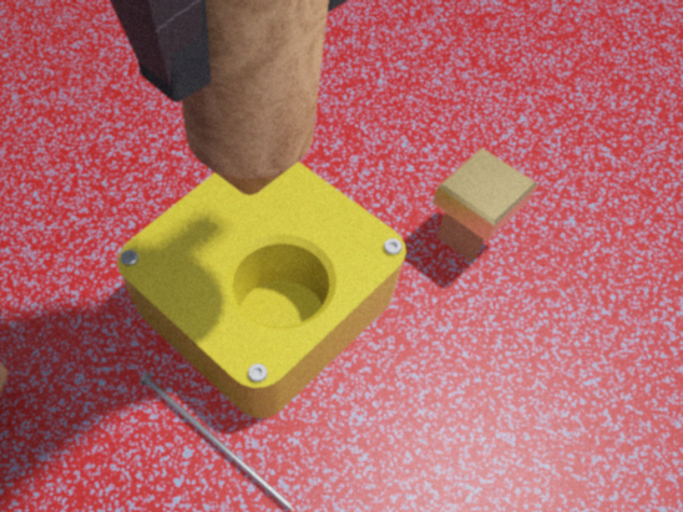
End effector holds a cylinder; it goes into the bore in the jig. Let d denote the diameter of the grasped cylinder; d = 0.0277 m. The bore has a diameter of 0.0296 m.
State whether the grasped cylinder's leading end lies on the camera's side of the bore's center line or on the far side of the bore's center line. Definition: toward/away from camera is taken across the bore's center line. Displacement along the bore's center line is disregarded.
Far side
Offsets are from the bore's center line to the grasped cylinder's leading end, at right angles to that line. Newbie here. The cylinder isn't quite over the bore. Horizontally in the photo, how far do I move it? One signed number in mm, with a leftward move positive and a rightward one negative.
-7.0 mm
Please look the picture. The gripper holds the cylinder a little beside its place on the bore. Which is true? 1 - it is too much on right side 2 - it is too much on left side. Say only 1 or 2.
2
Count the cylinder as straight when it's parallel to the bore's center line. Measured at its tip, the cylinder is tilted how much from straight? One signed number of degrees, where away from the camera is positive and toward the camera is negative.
-3°
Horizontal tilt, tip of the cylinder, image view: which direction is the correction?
Right
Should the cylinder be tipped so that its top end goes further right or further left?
left
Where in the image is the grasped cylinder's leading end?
x=249, y=185
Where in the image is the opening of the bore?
x=280, y=280
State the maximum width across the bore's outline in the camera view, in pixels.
98
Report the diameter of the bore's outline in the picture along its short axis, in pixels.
83
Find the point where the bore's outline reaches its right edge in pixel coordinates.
x=329, y=277
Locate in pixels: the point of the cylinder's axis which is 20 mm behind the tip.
x=249, y=117
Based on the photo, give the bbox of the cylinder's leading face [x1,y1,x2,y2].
[237, 176, 262, 195]
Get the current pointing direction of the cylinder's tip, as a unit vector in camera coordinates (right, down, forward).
[0.00, 0.45, 0.89]
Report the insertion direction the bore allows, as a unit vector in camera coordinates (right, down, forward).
[0.05, 0.40, 0.91]
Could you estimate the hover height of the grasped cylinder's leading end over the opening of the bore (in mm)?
41.2
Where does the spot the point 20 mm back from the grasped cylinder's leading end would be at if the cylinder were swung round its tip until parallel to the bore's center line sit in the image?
x=244, y=120
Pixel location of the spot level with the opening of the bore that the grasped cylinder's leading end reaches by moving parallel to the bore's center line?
x=257, y=279
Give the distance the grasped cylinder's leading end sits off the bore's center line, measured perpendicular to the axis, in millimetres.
7.0
